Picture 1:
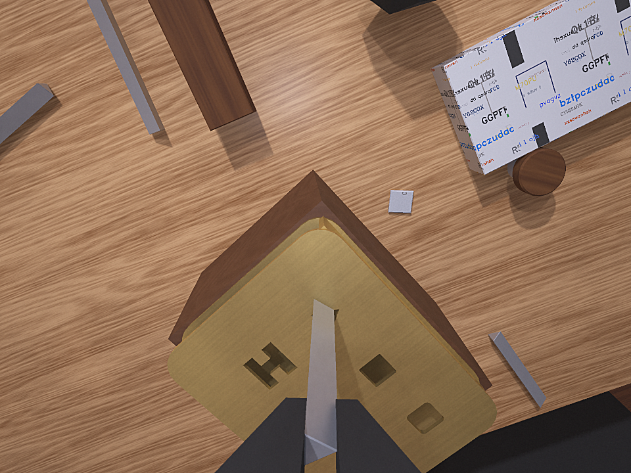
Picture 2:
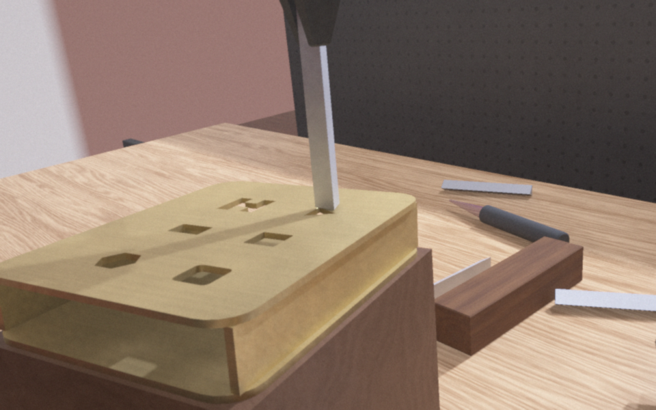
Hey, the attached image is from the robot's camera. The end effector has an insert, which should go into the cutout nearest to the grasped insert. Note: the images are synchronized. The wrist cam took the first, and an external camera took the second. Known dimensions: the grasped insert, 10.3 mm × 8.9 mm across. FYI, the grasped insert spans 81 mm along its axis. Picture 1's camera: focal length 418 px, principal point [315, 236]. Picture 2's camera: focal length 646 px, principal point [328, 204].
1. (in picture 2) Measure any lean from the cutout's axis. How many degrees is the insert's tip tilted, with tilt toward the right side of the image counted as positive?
2°
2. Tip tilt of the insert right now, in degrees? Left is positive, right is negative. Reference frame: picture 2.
-2°
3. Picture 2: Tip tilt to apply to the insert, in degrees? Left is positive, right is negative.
+2°
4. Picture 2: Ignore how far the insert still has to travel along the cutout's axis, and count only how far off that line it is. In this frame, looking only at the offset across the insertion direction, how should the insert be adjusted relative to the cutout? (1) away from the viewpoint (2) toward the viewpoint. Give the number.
2
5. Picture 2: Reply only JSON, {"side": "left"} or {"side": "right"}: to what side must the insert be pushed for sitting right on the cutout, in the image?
{"side": "left"}
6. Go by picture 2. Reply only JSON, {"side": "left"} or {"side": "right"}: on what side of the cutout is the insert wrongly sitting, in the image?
{"side": "right"}
